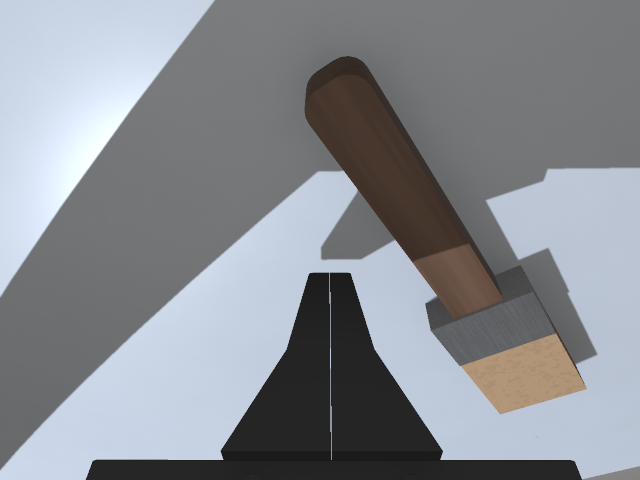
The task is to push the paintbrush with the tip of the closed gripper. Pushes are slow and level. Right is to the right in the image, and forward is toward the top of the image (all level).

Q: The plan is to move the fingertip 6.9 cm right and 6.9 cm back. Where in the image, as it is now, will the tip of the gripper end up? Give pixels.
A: (485, 391)

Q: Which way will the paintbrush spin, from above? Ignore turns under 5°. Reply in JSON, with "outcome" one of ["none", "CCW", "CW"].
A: {"outcome": "none"}

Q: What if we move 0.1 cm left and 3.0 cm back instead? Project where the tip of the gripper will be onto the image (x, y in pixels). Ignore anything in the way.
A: (326, 331)

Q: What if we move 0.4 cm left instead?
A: (318, 277)

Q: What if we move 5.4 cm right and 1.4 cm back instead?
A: (479, 306)
